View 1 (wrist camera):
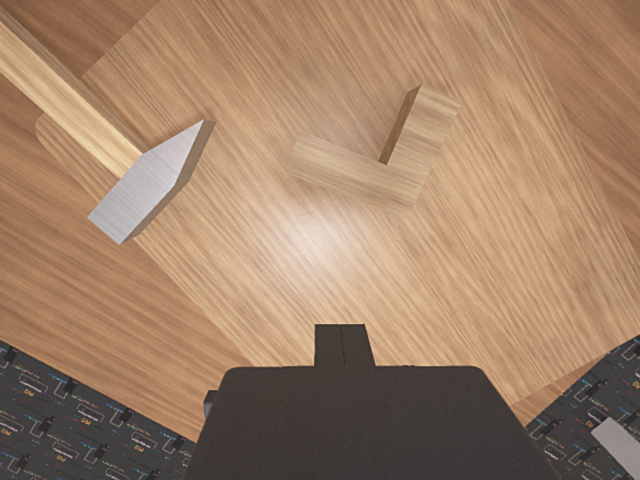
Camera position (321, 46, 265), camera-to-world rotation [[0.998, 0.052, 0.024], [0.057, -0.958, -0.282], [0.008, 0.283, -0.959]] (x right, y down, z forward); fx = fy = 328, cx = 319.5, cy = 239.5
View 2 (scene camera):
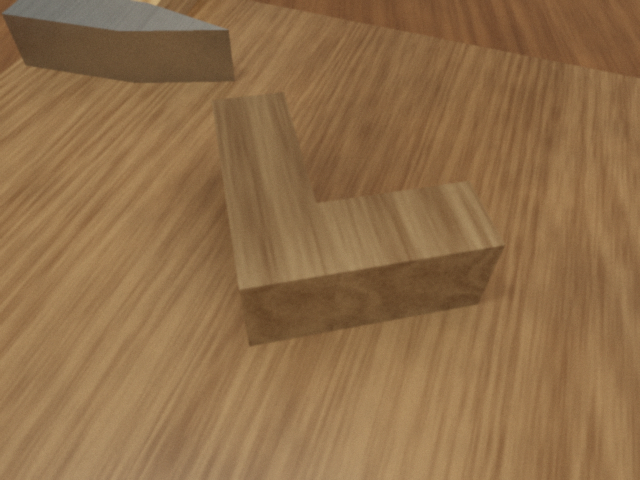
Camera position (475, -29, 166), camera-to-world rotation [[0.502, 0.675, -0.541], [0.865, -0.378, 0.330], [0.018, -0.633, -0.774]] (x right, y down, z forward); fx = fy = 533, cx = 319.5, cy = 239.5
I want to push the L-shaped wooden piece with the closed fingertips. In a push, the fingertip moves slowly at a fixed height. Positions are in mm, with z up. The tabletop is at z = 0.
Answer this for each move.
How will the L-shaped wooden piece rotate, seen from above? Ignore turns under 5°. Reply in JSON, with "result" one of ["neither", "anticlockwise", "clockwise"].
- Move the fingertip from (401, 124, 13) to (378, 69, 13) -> {"result": "neither"}
